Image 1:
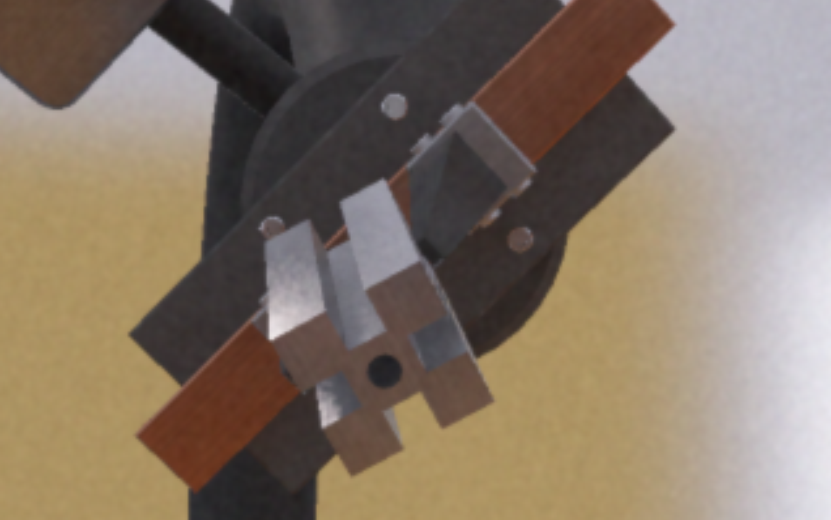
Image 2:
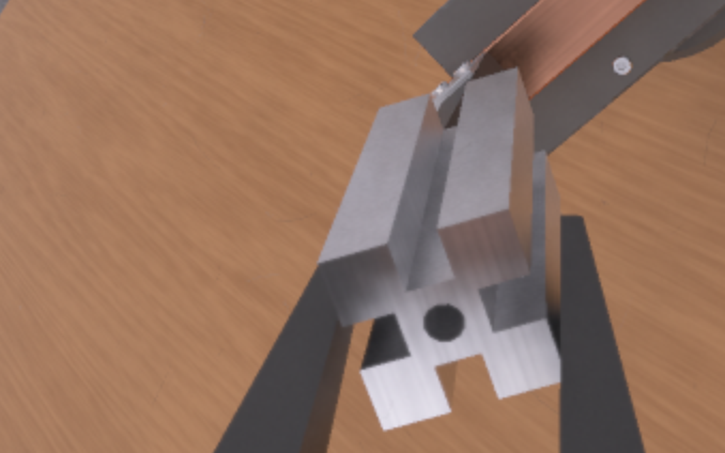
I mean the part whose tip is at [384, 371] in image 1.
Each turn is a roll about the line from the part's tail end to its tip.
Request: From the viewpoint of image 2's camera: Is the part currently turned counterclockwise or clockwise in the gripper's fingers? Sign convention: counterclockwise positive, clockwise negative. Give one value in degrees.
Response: 17
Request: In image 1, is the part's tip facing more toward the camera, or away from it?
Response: Toward
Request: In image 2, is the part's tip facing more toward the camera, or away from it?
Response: Away
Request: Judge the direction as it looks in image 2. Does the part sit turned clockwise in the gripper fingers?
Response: No
